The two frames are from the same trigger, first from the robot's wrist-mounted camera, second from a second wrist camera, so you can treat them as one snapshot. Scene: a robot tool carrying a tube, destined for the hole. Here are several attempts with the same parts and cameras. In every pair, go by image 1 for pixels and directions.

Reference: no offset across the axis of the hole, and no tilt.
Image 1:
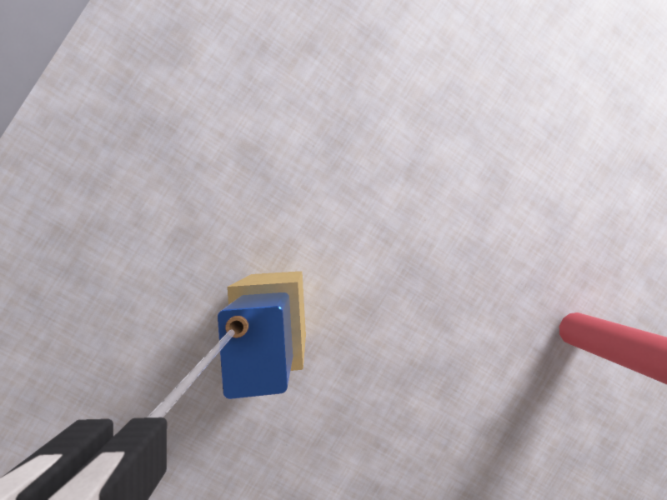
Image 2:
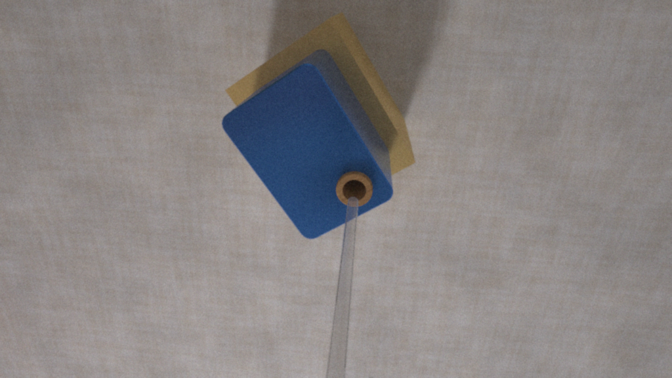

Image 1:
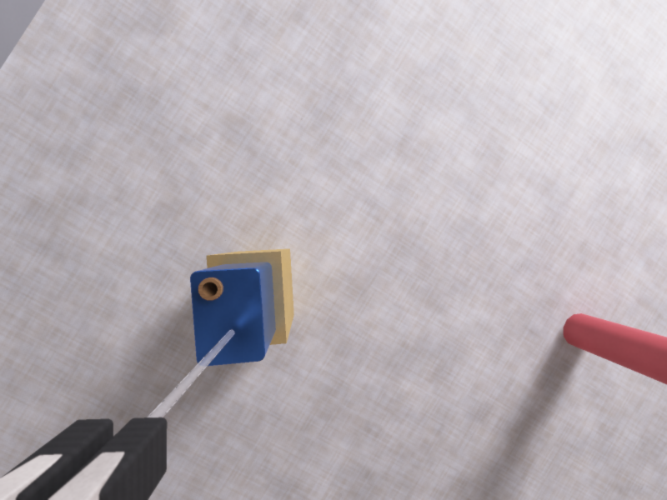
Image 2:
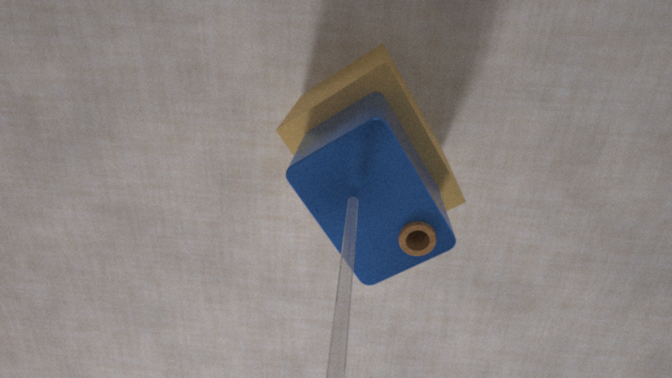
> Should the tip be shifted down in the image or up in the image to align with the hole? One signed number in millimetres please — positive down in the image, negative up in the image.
-30.7
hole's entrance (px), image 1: (209, 289)
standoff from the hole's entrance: 2.6 mm
